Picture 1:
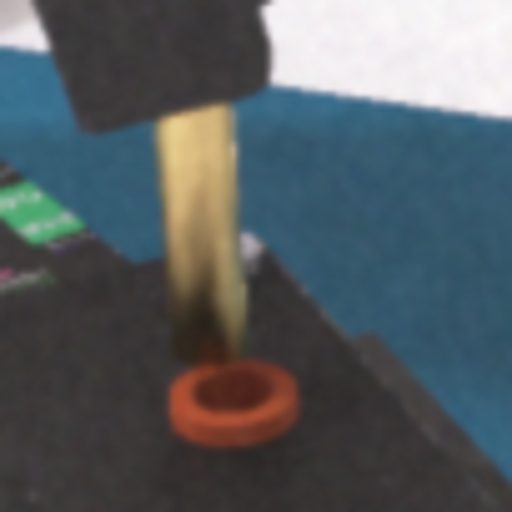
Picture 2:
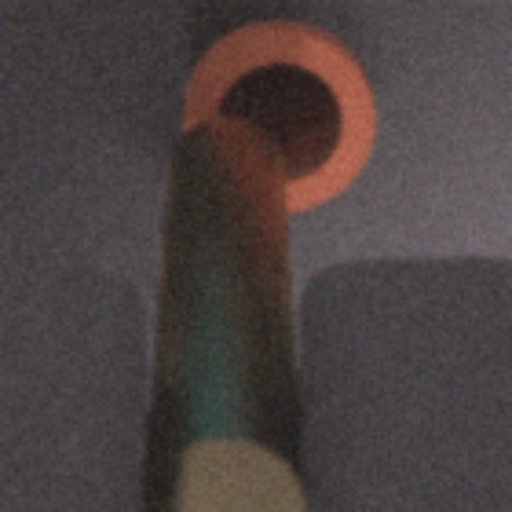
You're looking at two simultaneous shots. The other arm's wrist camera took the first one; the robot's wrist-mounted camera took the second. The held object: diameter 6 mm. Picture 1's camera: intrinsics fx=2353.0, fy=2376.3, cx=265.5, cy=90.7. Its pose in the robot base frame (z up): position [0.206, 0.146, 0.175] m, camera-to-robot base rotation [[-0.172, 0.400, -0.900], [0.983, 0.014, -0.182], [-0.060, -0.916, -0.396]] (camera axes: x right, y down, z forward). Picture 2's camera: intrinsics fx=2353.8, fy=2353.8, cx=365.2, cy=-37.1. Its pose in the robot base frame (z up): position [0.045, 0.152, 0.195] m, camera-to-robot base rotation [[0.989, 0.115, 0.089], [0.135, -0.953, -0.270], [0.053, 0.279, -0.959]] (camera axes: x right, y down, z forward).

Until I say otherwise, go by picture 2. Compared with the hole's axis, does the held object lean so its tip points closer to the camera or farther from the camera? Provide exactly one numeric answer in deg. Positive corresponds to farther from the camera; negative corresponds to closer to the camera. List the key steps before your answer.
If it were straight, the held object would be seen about 21° from end-on
It's seen about 21° from end-on
Its rear end leans 21 - 21 = 0°
Answer: 0
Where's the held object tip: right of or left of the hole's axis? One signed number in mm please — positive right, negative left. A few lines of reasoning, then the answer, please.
Tip at (226, 172), hole at (279, 123)
Gap along the axis ≈ 2.3 mm
Pushed straight in, it lands at (226, 156)
Its miss has a component of 53.6 px left
Scale that way ≈ 19.53 px/mm
Offset = 53.6 / 19.53 = 2.7 mm
Answer: -2.7
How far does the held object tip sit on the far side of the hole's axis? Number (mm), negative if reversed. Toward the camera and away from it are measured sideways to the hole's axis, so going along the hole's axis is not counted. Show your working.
Picture 2: tip at (226, 172), hole at (279, 123)
Picture 1: tip at (210, 349), hole at (233, 391)
Let g be the gap along the axis, d the offset away from picture 2's camera, and s the offset to the right in picture 2
s ≈ -2.7 mm
In picture 2 it looks 2.3 mm out along the axis: 0.34 g + 0.94 d + 0.03 s = 2.3
In picture 1 it looks 3.4 mm out along the axis: 0.86 g + 0.04 d - 0.5 s = 3.4
Solving: g = 2.3 mm, d = 1.7 mm
Answer: 1.7
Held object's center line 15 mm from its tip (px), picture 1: (196, 173)
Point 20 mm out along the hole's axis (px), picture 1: (215, 154)
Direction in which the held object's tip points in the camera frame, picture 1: [0.06, 0.92, 0.40]
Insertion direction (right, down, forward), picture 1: [0.06, 0.92, 0.40]
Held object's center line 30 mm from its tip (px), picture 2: (223, 458)
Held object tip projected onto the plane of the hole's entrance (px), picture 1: (212, 374)
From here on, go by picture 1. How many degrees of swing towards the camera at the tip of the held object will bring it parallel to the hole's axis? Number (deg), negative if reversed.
0
